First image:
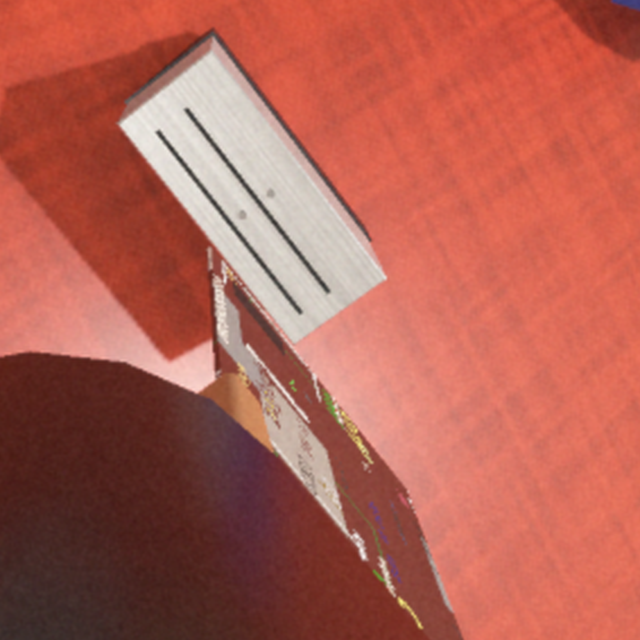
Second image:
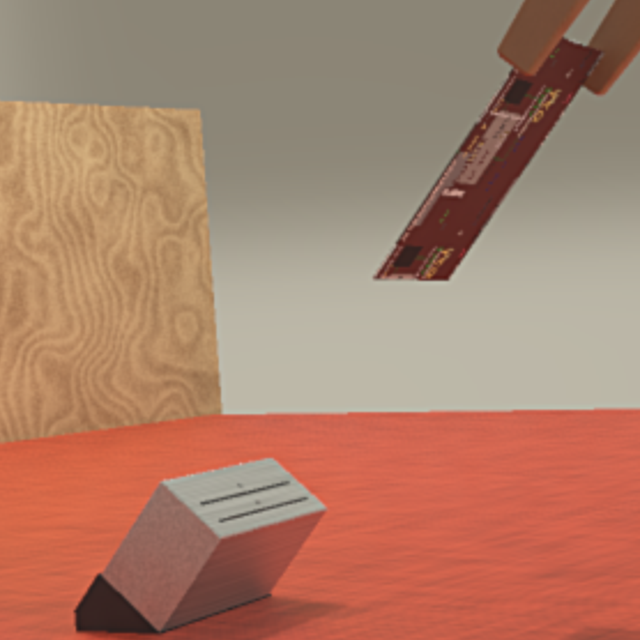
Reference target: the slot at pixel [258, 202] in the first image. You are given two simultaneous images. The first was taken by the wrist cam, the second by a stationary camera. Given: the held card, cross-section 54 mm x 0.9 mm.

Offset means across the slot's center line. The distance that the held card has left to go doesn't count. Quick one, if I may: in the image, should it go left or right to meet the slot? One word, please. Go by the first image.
left
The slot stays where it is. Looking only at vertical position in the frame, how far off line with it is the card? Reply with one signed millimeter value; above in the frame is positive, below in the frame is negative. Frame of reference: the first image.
-11 mm
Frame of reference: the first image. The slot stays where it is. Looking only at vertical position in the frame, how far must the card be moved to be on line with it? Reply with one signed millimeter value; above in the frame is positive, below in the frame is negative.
+11 mm
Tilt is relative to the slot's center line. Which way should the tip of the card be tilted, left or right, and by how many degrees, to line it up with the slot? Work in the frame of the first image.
Right, 1.5 degrees
